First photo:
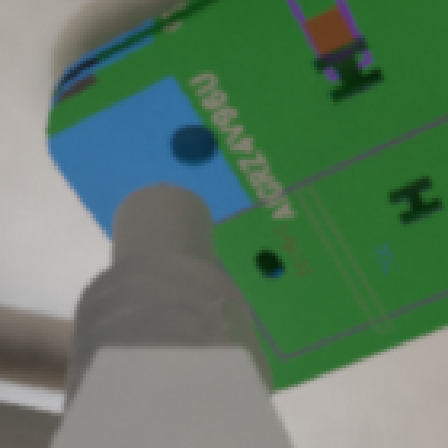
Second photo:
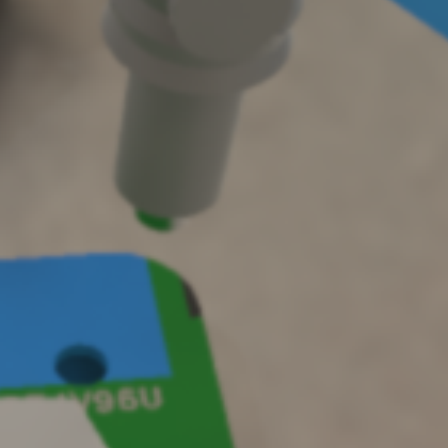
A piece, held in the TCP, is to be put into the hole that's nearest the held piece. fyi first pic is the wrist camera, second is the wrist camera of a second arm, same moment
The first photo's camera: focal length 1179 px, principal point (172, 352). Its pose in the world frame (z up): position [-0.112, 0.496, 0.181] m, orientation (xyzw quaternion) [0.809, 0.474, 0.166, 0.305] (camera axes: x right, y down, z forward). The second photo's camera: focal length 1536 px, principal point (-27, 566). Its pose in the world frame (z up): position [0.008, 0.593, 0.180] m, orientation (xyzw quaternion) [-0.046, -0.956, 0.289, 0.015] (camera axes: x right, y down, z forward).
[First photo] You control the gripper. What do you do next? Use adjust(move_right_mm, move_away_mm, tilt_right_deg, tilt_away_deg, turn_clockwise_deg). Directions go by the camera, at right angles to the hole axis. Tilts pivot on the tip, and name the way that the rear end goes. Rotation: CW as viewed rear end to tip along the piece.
adjust(4.4, 7.7, -1, 2, 0)
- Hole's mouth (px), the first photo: (193, 145)
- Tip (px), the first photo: (163, 205)
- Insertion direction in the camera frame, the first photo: [0.02, -0.65, 0.76]
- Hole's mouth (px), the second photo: (81, 365)
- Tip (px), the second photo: (161, 211)
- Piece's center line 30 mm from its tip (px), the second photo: (198, 22)
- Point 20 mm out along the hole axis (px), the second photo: (90, 268)
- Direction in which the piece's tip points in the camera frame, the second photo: [-0.03, 0.53, 0.85]
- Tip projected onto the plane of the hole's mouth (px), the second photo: (140, 362)
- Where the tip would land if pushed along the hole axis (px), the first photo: (168, 103)
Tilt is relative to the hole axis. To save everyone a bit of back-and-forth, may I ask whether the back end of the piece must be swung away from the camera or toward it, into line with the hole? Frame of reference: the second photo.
Away
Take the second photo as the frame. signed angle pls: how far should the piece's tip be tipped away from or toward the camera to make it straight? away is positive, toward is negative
-2°
